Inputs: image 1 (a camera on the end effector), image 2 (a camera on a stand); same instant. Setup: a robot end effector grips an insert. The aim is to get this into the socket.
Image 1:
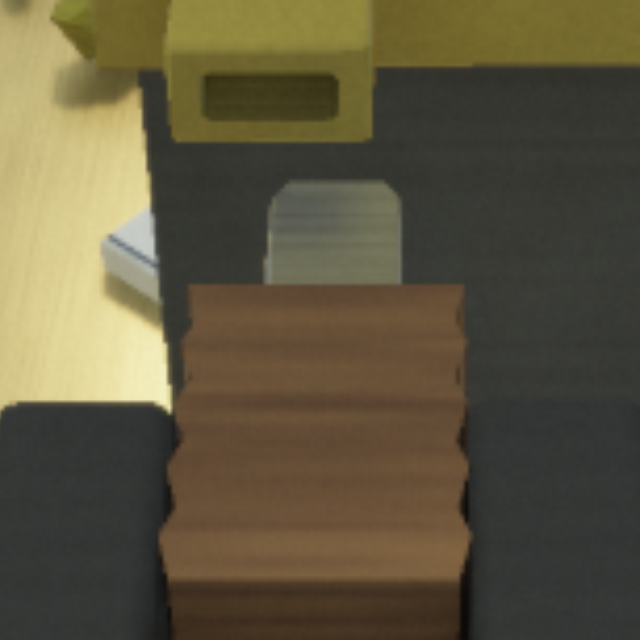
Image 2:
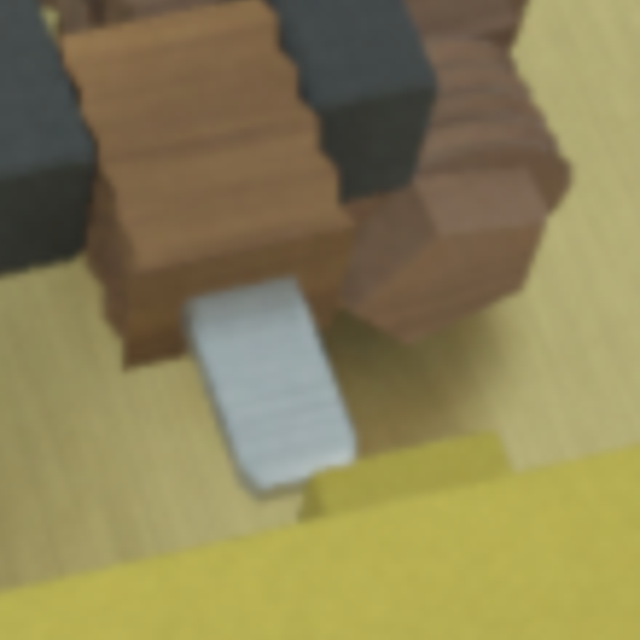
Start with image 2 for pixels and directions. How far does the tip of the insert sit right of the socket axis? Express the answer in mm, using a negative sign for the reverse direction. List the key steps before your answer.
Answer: Leading end at [304, 485], socket at [393, 476]
Gap along the axis ≈ 3.7 mm
Pushed straight in, it lands at [320, 528]
Its miss has a component of 86.7 px left
Scale that way ≈ 13.9 px/mm
Offset = 86.7 / 13.9 = 6.2 mm
=> -6.2
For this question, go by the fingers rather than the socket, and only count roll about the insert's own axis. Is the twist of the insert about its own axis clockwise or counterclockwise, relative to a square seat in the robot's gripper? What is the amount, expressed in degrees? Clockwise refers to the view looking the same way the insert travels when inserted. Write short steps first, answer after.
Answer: Across its leading end, its midline runs from [259, 496] to [349, 475]
Square in the fingers, that would run from [259, 496] to [349, 475]
So it's rolled about 0°
=> 0°
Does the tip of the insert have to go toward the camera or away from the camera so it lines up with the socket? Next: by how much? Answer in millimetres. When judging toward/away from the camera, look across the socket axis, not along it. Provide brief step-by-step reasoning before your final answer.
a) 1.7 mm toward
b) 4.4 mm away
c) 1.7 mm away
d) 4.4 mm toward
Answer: Image 2: leading end at [304, 485], socket at [393, 476]
Image 1: leading end at [337, 196], socket at [269, 97]
Let g be the gap along the axis, d the offset away from image 2's camera, and s the offset to the right in image 2
s ≈ -6.2 mm
In image 2 it looks 1.6 mm out along the axis: 0.91 g - 0.41 d - 0.01 s = 1.6
In image 1 it looks 6.6 mm out along the axis: 0.63 g + 0.77 d - 0.15 s = 6.6
Solving: g = 3.7 mm, d = 4.4 mm
=> d
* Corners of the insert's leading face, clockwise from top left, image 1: [286, 181], [387, 181], [387, 210], [287, 211]
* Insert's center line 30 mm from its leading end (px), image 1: [322, 534]
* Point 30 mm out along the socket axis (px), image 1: [244, 416]
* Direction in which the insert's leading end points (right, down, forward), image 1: [0.01, -0.58, 0.81]
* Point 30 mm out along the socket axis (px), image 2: [263, 138]
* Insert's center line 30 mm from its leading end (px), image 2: [184, 156]
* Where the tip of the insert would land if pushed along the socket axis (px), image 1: [338, 162]
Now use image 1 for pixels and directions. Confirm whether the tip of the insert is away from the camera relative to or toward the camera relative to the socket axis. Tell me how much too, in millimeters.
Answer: Away, 5.6 mm
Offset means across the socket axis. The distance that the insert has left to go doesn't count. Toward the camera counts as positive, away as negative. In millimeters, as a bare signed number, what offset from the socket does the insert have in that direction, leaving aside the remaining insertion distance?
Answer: -5.6
